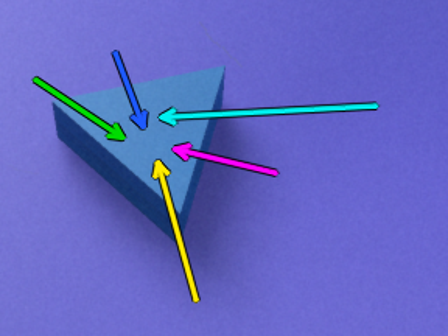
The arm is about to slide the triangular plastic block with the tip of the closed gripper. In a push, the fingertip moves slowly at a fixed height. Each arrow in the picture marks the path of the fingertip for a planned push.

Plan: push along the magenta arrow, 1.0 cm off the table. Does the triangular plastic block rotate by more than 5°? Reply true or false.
false
